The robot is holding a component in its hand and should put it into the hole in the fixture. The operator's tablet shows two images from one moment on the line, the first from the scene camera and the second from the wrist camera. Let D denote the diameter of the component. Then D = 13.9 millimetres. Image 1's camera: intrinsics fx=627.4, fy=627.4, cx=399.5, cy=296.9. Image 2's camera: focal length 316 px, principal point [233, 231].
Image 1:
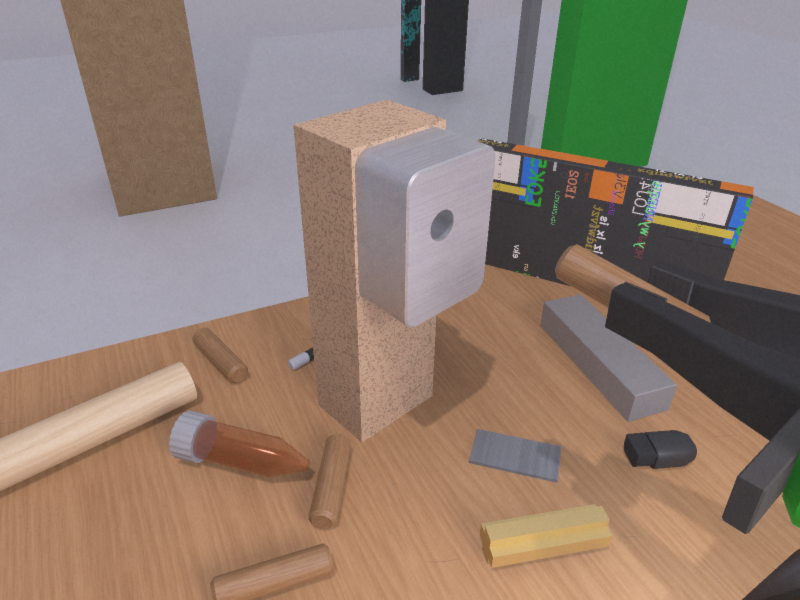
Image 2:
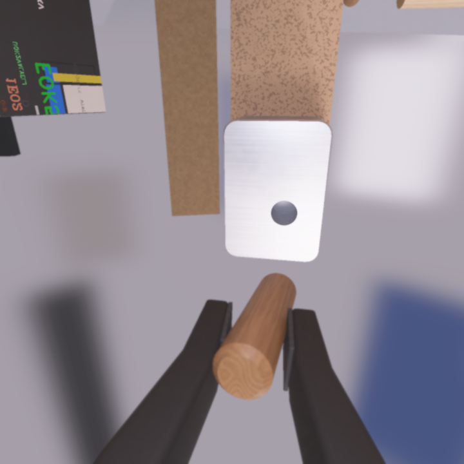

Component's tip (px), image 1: [563, 259]
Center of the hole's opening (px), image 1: [442, 225]
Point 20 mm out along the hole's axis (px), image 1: [477, 242]
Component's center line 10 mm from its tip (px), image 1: [587, 272]
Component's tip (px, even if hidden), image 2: [278, 289]
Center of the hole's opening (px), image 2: [284, 213]
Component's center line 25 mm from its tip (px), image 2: [264, 319]
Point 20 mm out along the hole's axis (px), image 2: [283, 227]
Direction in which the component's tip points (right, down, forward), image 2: [0.29, -0.19, 0.94]
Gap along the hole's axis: 59 mm
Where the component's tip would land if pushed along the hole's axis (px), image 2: [282, 229]
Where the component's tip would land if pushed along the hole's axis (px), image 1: [444, 205]
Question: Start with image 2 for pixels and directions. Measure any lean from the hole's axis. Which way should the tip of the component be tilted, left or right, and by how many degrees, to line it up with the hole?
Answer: Left, 8 degrees
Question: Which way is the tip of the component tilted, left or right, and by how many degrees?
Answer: Right, 8 degrees
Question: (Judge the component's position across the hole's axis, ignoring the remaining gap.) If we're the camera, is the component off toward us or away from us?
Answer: away from us
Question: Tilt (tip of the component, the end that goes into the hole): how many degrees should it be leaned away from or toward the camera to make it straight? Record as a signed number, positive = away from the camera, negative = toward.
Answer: -11°
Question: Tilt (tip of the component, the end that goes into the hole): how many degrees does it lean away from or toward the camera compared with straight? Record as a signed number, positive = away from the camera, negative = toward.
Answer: 11°
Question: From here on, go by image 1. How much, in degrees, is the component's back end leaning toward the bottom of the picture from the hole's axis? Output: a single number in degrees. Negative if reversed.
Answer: 5
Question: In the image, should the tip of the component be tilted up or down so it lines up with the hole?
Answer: down
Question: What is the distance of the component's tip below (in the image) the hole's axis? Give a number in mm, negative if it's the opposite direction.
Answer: -8
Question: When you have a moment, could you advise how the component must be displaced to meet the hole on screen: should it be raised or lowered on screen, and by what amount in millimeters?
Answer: Lowered, 8 mm
